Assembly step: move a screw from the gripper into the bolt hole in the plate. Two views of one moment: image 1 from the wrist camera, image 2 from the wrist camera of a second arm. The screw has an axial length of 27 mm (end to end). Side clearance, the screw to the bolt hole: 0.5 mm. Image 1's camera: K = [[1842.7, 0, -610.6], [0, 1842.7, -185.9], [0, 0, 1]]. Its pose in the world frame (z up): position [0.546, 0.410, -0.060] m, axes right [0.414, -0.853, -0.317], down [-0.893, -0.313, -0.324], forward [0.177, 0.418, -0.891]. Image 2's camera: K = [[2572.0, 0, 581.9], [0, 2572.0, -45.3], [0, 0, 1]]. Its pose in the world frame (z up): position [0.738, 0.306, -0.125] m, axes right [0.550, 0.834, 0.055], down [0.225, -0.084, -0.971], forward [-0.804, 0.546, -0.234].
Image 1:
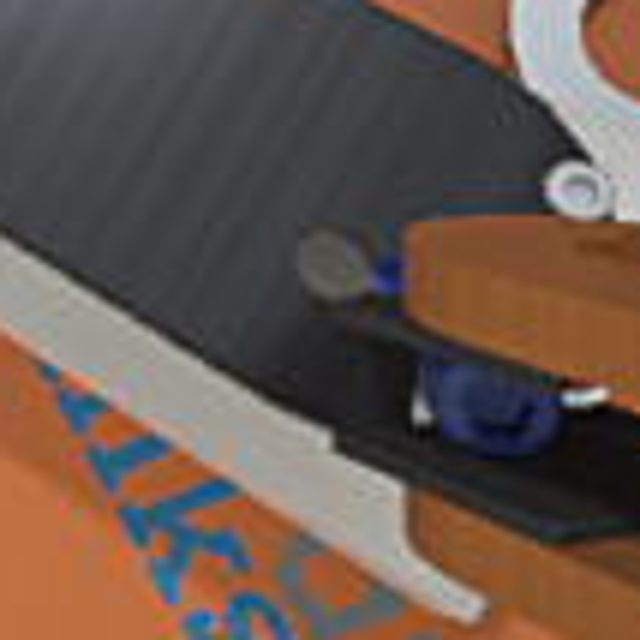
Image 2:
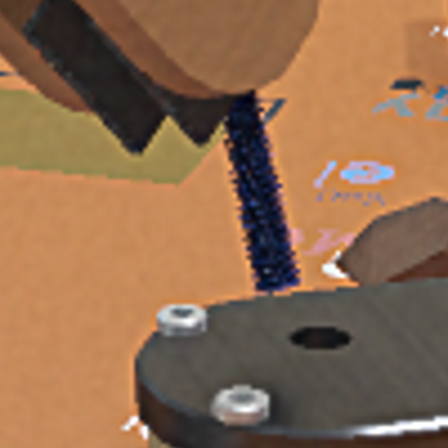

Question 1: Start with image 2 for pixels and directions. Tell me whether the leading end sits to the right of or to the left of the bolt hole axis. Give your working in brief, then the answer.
Leading end at (278, 288), bolt hole at (320, 338)
Gap along the axis ≈ 4.8 mm
Pushed straight in, it lands at (276, 344)
Its miss has a component of 43.2 px to the left
Scale that way ≈ 12.64 px/mm
Offset = 43.2 / 12.64 = 3.4 mm
Final answer: Left
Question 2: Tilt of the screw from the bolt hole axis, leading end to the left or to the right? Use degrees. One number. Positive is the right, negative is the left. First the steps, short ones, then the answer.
Leading end at (278, 288)
10 mm back along its center line: (251, 164)
If it were straight, that would be at (282, 167)
The difference has a component of 30.6 px to the left
At about 12.87 px/mm, that's 30.6 / 12.87 = 2.4 mm
Its rear end leans asin(2.4 / 10) = 14° that way, so its leading end points to the right
Final answer: 14
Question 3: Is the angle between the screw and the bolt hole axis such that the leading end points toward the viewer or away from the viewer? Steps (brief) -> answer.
If it were straight, the screw would be seen about 69° from end-on
It's seen about 82° from end-on
Its rear end leans 82 - 69 = 13° away from the viewer, so its leading end points toward the viewer
Final answer: Toward
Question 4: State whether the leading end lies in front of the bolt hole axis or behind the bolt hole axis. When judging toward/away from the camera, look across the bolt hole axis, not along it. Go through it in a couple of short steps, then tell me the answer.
Leading end at (278, 288), bolt hole at (320, 338)
Gap along the axis ≈ 4.8 mm
Pushed straight in, it lands at (276, 344)
Its miss has a component of 7.2 px toward the viewer
Scale that way ≈ 4.83 px/mm
Offset = 7.2 / 4.83 = 1.5 mm
Final answer: In front
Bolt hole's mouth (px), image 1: (335, 262)
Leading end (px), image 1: (404, 282)
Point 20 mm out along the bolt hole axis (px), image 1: (383, 226)
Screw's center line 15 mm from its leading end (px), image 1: (451, 343)
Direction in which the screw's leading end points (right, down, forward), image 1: [0.34, 0.00, 0.94]
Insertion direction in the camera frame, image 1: [0.32, 0.32, 0.89]
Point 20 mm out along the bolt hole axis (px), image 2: (328, 98)
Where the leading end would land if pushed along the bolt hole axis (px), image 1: (392, 289)
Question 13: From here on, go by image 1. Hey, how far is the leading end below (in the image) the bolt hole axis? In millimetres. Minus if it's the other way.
1.9
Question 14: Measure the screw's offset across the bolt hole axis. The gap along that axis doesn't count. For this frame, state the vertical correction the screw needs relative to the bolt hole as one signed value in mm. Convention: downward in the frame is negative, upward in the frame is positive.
+1.9 mm
